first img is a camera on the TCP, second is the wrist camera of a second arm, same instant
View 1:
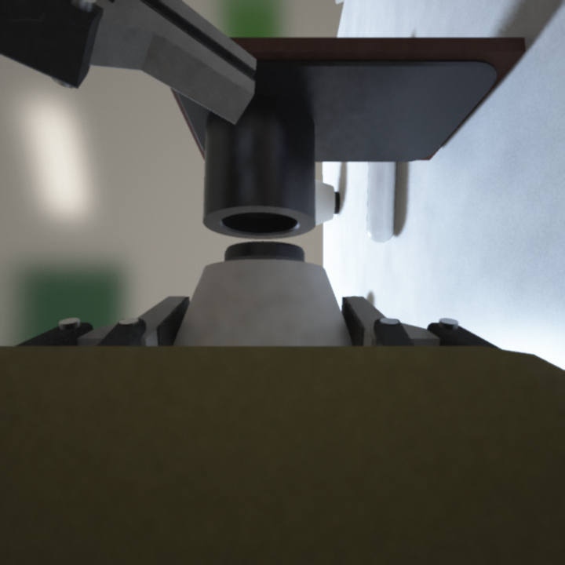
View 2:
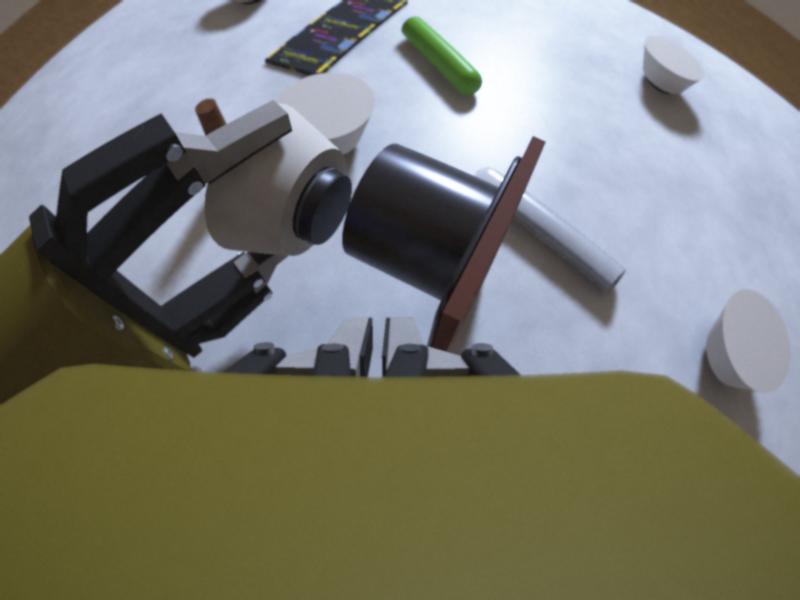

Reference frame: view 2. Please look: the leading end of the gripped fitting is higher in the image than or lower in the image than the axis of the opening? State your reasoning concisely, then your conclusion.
Leading end at (332, 210), opening at (374, 200)
Gap along the axis ≈ 11.5 mm
Pushed straight in, it lands at (361, 224)
Its miss has a component of 27.2 px down in the image
Scale that way ≈ 2.97 px/mm
Offset = 27.2 / 2.97 = 9.2 mm
Answer: Lower
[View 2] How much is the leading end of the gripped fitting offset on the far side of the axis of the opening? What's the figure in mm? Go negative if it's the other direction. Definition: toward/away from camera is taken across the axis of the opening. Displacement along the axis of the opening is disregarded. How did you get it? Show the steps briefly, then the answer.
View 2: leading end at (332, 210), opening at (374, 200)
View 1: leading end at (265, 250), opening at (260, 225)
Let g be the gap along the axis, d the offset away from view 2's camera, and s the offset downward in view 2
s ≈ 9.2 mm
In view 2 it looks 11.7 mm out along the axis: 0.95 g - 0.31 d + 0.01 s = 11.7
In view 1 it looks 1.8 mm across the axis (right is positive): 0.91 d + 0.42 s = 1.8
Solving: g = 11.5 mm, d = -2.3 mm
Answer: -2.3
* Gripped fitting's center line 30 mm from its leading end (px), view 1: (264, 340)
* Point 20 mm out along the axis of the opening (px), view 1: (259, 278)
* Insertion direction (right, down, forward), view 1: [0.00, -0.99, 0.13]
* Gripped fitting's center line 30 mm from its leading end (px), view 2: (265, 180)
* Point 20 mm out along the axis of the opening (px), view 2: (325, 179)
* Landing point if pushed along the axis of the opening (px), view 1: (265, 217)
